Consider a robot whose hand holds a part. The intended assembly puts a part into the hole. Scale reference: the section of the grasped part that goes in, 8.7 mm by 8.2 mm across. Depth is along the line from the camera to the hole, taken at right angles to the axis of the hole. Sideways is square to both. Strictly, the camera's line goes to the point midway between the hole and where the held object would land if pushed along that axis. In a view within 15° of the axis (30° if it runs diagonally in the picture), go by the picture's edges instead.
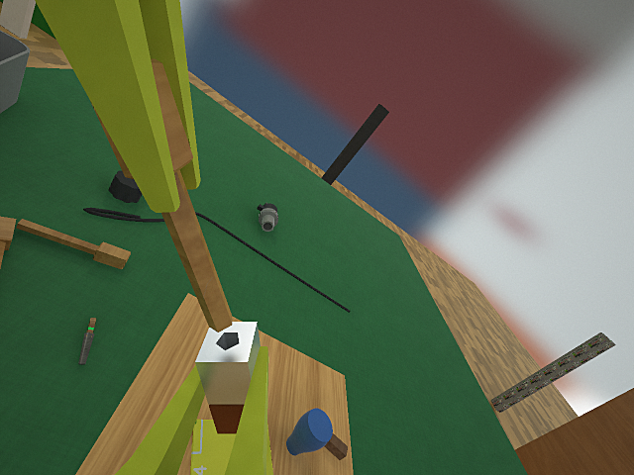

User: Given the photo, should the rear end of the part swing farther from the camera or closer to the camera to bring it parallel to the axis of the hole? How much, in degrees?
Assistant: Closer, 3°
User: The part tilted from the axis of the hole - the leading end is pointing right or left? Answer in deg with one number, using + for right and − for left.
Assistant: 6
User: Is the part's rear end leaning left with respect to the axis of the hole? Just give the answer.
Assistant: Yes
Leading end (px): (221, 322)
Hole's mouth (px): (228, 340)
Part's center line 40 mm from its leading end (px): (184, 225)
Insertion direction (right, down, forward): [0.00, 0.87, 0.50]
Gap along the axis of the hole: 11 mm
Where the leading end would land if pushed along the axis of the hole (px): (226, 343)
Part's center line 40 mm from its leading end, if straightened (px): (200, 225)
